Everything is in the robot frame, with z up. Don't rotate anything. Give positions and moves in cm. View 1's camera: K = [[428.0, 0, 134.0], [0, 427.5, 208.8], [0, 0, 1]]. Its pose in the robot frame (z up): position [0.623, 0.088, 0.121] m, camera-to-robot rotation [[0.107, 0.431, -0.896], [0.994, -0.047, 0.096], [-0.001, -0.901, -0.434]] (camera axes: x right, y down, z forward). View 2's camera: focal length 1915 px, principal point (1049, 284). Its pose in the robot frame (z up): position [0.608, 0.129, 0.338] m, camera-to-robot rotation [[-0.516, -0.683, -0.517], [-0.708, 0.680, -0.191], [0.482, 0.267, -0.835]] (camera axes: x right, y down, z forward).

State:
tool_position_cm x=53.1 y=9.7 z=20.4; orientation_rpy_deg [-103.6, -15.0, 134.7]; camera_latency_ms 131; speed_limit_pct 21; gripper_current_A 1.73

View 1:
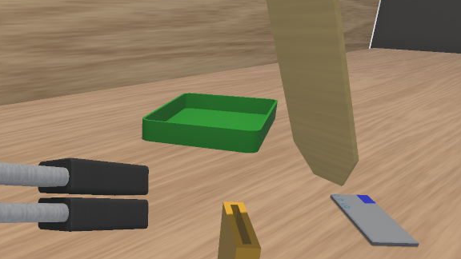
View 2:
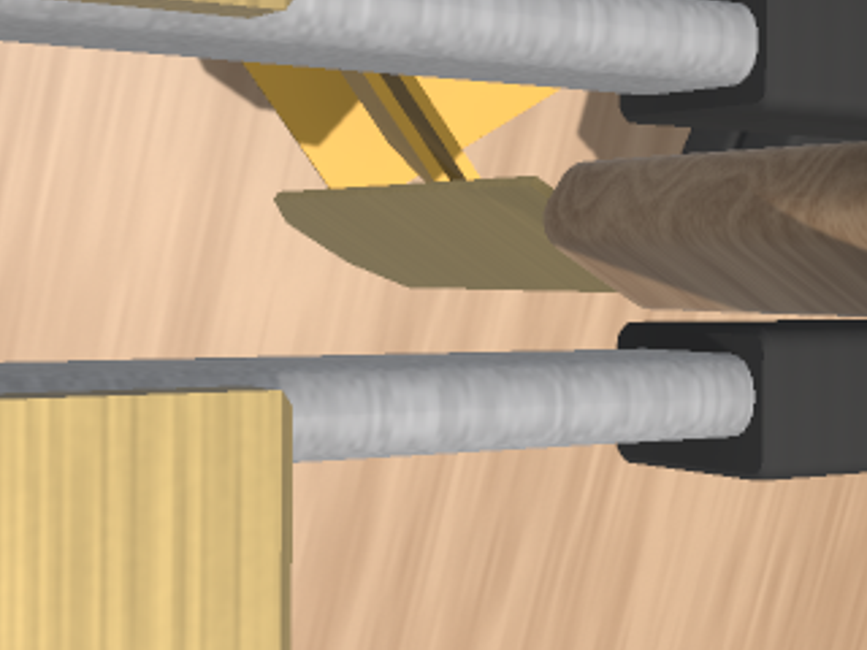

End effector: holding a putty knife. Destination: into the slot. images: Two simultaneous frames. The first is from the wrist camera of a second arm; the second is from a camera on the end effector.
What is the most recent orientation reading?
[-103.6, -15.0, 134.7]
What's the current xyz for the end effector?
x=53.1 y=9.7 z=20.4
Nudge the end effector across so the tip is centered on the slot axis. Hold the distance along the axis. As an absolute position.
x=52.9 y=7.7 z=20.4
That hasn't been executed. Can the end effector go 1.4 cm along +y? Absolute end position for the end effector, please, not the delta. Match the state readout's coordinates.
x=53.1 y=11.1 z=20.4
